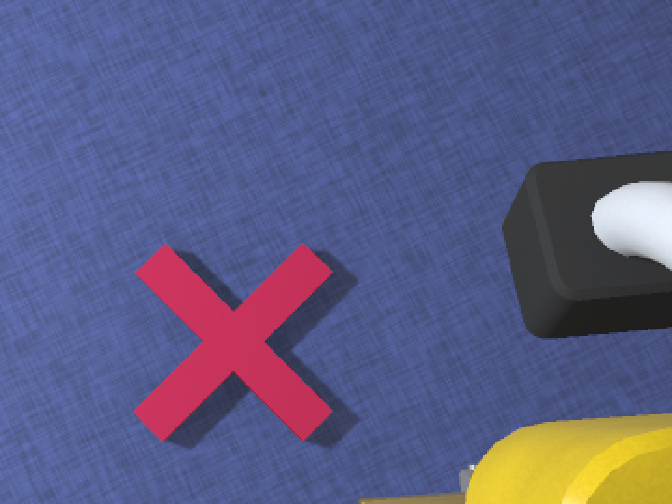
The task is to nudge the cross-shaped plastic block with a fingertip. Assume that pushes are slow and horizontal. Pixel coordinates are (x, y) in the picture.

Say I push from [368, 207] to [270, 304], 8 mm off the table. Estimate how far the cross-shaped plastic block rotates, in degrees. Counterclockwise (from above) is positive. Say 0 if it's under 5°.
0
